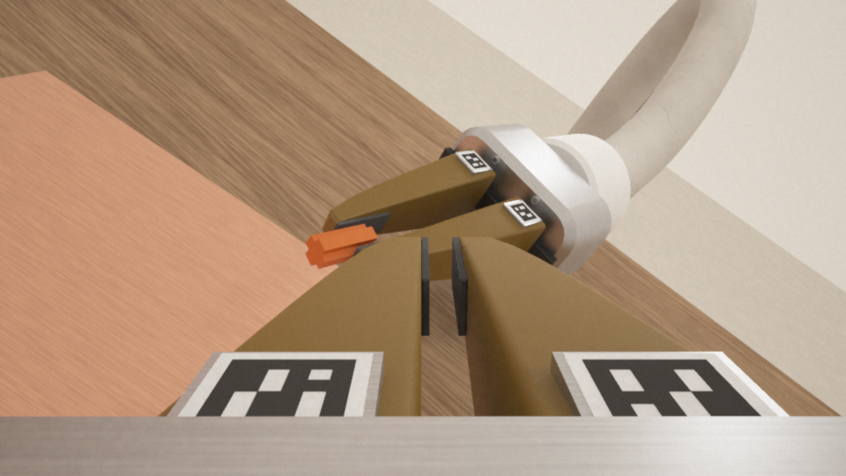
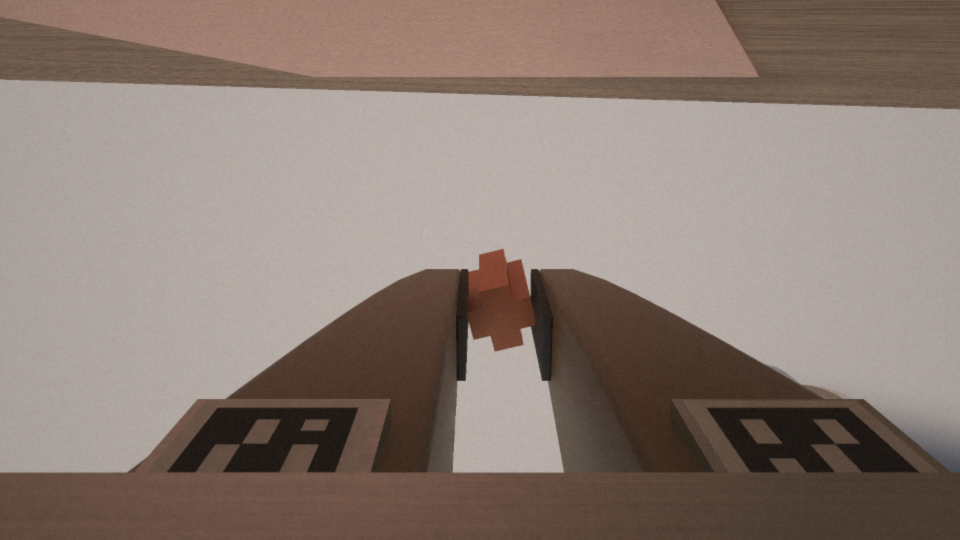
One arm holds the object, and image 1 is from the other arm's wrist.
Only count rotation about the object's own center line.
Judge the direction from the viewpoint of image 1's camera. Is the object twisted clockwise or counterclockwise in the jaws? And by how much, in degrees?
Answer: clockwise, 14°

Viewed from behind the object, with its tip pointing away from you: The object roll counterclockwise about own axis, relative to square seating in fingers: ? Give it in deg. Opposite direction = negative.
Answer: 14

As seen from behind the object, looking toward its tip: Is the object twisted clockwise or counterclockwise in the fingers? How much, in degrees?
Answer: counterclockwise, 14°
